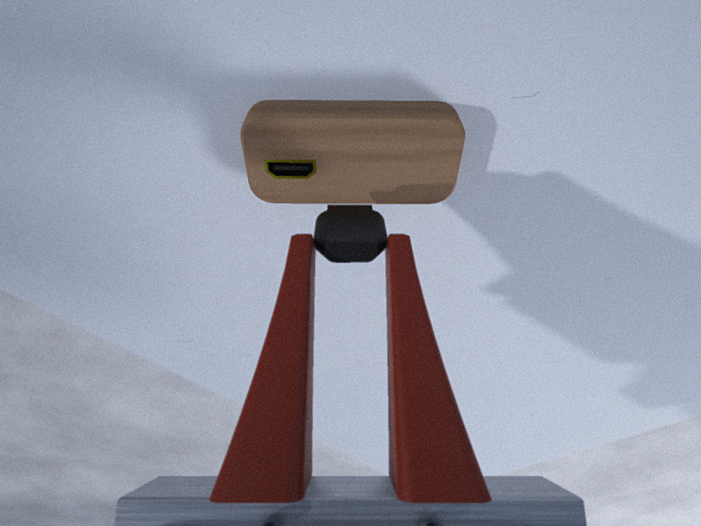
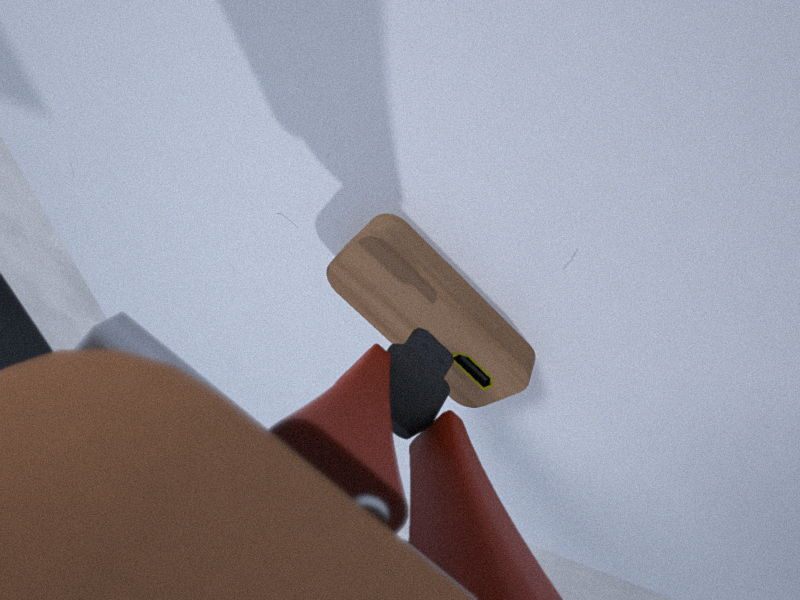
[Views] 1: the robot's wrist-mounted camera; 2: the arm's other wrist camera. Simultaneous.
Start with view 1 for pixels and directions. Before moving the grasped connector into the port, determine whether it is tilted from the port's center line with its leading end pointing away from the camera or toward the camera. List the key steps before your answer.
If it were straight, the grasped connector would be seen about 35° from end-on
It's seen about 24° from end-on
Its back end leans 35 - 24 = 11° toward the camera, so its leading end points away from the camera
=> away

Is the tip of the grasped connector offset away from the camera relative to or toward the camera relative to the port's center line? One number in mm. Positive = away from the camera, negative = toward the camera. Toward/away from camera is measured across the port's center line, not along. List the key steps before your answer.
View 1: leading end at (349,211), port at (290,169)
View 2: leading end at (436,344), port at (473,370)
Let g be the gap along the axis, d the offset away from view 1's camera, and s the offset to the right in view 1
s ≈ 20.0 mm
In view 1 it looks 8.2 mm out along the axis: 0.51 g + 0.85 d - 0.12 s = 8.2
In view 2 it looks -2.8 mm out along the axis: 0.75 g - 0.51 d - 0.41 s = -2.8
Solving: g = 11.1 mm, d = 5.8 mm
=> 5.8

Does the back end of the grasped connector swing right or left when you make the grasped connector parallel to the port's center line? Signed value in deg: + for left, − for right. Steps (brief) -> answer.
Leading end at (349,211)
20 mm back along its center line: (350,240)
If it were straight, that would be at (349,252)
The difference has a component of 0.9 px left
At about 3.57 px/mm, that's 0.9 / 3.57 = 0.3 mm
Its back end leans asin(0.3 / 20) = 1° that way, so its leading end points right
=> -1
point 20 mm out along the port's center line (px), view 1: (283,204)
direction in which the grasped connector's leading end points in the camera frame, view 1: [-0.01, -0.52, 0.86]
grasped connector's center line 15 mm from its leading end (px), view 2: (409,385)
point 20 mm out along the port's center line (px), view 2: (454,420)
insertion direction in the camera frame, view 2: [0.38, -0.60, 0.70]
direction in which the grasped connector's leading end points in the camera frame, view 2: [0.50, -0.66, 0.56]
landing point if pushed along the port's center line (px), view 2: (448,318)
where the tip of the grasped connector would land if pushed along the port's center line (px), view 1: (349,191)
